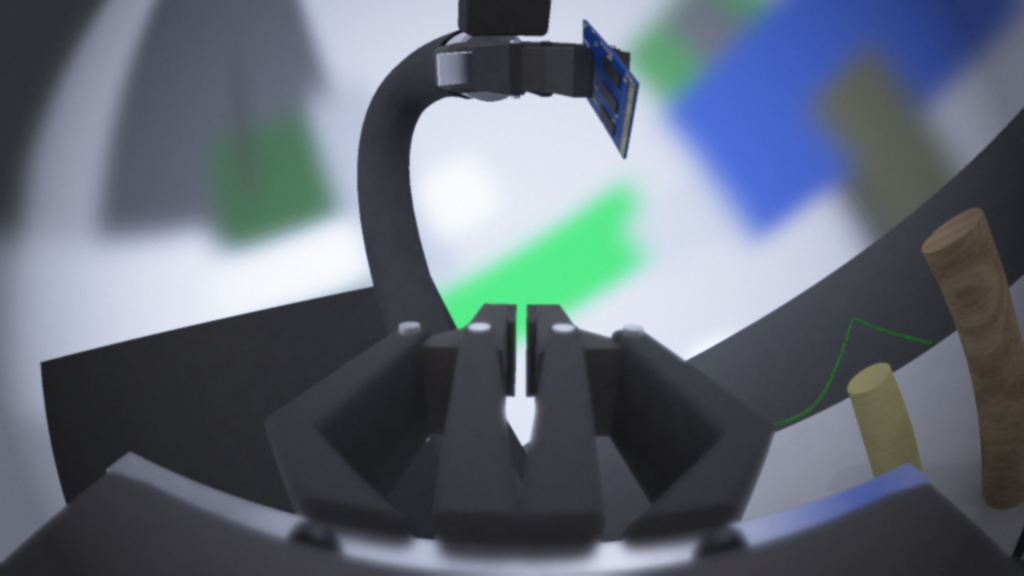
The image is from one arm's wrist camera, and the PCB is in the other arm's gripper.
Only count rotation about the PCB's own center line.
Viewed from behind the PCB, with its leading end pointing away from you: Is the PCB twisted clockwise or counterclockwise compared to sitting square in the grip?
clockwise
